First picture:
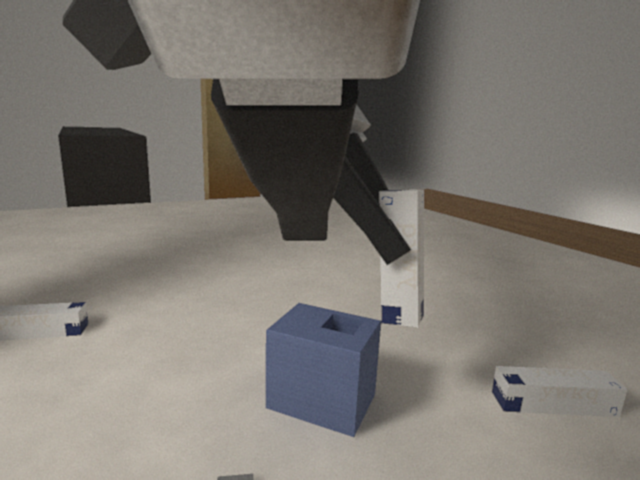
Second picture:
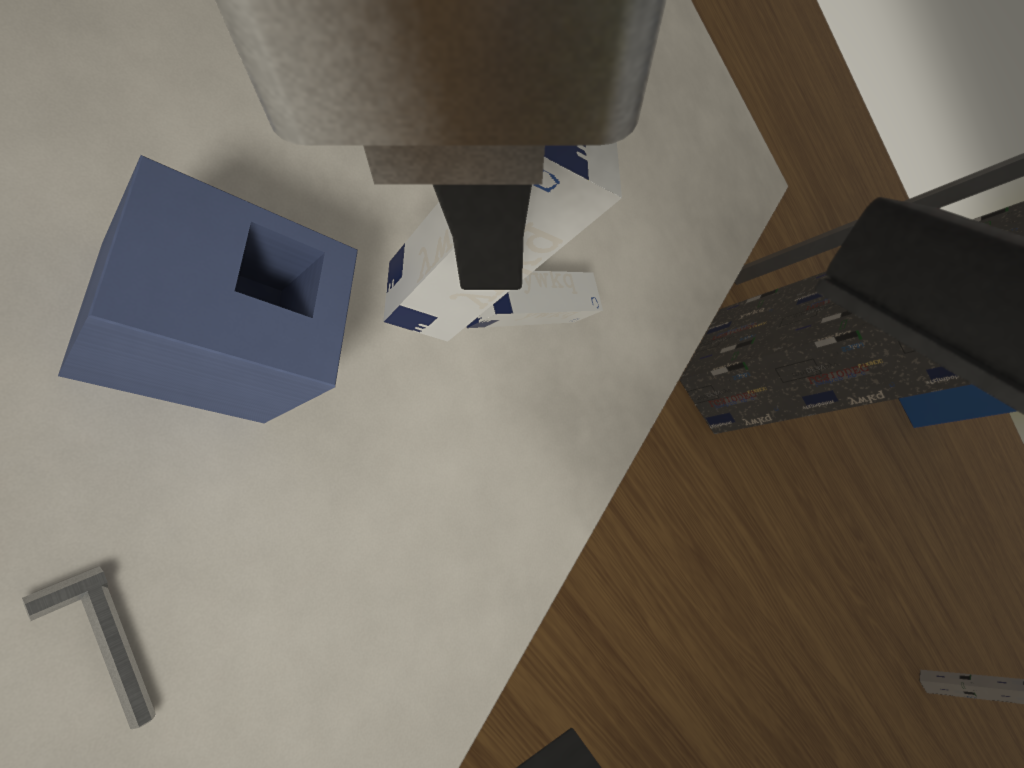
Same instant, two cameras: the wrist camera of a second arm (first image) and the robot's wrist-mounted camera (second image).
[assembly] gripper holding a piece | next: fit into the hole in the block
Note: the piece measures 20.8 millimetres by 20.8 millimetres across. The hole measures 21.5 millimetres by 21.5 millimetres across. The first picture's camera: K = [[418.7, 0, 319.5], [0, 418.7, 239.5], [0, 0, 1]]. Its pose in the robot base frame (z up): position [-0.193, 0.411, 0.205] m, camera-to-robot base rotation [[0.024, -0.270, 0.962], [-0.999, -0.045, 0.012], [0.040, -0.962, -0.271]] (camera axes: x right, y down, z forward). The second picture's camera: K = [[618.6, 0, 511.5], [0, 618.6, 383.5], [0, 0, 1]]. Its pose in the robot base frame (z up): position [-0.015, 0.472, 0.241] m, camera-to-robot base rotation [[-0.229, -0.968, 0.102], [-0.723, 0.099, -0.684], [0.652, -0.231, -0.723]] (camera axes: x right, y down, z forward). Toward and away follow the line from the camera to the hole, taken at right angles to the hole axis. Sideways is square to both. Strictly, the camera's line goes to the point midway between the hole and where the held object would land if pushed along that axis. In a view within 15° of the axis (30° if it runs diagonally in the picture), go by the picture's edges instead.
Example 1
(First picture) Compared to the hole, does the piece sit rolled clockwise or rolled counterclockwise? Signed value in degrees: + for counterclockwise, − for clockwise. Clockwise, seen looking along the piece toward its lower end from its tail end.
0
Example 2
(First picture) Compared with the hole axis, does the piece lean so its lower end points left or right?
Right
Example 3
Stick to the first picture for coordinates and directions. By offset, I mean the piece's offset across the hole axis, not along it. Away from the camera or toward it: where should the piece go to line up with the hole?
Away from it
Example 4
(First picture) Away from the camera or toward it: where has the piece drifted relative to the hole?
Toward it
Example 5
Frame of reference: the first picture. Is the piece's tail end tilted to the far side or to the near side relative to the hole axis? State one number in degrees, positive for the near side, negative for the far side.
-7
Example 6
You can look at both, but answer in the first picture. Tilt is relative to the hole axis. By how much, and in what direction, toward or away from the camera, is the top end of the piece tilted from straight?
7° away from the camera
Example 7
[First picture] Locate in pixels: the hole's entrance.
(342, 323)
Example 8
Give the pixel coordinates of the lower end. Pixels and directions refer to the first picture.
(403, 319)
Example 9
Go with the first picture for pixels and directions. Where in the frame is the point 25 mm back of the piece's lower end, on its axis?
(402, 278)
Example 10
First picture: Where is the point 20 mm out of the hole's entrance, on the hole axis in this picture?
(344, 294)
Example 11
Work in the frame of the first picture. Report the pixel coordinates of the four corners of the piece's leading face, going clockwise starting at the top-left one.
(390, 312), (423, 315), (417, 327), (381, 323)
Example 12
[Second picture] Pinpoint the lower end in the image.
(418, 301)
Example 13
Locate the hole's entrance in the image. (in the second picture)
(282, 270)
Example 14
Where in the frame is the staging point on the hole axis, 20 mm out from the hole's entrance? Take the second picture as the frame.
(312, 242)
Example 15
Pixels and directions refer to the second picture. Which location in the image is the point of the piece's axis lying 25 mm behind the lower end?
(459, 260)
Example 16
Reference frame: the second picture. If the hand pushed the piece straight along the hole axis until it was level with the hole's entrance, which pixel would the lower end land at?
(398, 313)
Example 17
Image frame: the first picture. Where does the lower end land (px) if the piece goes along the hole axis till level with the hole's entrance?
(401, 336)
